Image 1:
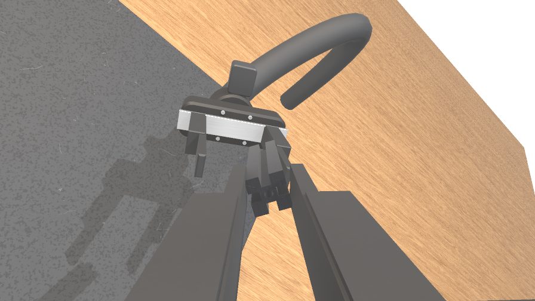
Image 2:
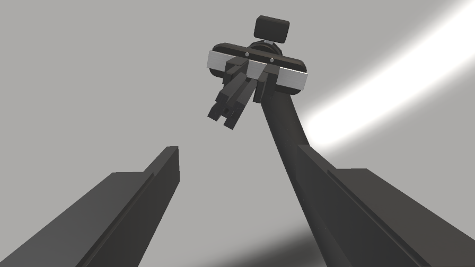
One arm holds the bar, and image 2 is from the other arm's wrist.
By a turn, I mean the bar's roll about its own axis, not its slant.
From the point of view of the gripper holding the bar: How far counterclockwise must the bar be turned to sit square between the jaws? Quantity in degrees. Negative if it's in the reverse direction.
-15
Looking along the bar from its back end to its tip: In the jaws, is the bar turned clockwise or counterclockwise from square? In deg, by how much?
Counterclockwise, 15 degrees
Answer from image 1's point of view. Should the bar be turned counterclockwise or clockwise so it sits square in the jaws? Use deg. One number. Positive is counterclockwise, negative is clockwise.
-15
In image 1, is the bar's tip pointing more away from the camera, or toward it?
Away
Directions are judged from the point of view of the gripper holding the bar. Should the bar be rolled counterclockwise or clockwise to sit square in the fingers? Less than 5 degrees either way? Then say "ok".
Clockwise
